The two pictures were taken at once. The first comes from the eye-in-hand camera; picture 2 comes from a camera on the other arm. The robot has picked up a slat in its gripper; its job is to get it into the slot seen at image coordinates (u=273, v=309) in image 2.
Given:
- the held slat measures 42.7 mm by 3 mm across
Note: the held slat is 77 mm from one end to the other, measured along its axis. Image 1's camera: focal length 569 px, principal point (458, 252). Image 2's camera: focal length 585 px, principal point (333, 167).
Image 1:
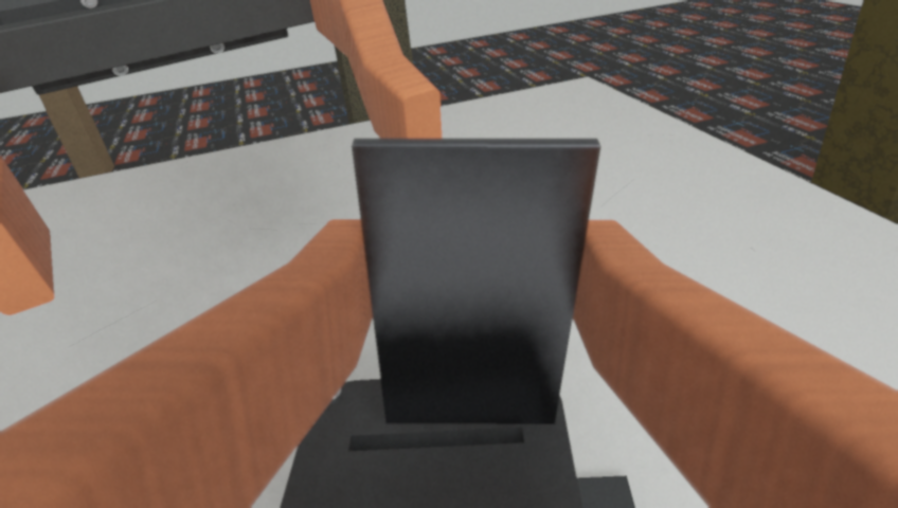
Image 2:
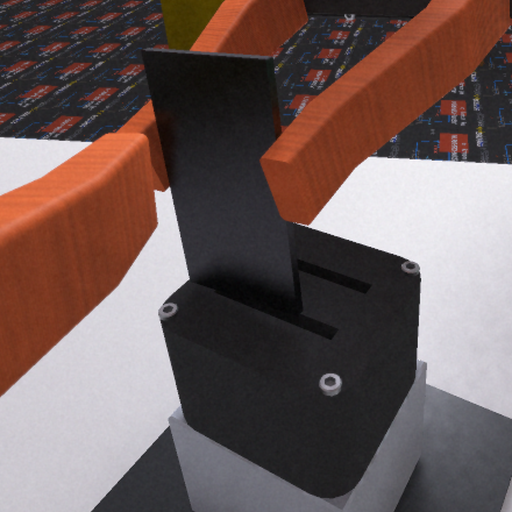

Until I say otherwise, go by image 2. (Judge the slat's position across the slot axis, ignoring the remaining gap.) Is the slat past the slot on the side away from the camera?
Yes

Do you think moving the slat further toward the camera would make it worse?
No

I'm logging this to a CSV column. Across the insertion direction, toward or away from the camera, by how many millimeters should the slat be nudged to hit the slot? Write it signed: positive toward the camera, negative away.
4.2

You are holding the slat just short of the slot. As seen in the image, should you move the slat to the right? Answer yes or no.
Yes

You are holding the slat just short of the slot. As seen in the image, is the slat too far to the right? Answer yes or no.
No

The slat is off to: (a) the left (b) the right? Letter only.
a

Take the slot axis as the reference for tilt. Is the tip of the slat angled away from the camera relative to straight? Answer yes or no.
no
